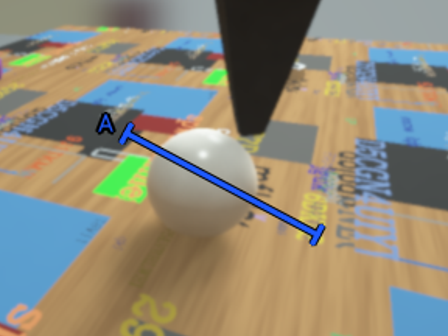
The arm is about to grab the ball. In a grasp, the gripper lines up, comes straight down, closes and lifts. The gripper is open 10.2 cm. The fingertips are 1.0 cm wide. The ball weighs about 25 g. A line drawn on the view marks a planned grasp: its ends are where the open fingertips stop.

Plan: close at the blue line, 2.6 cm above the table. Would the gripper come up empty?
No
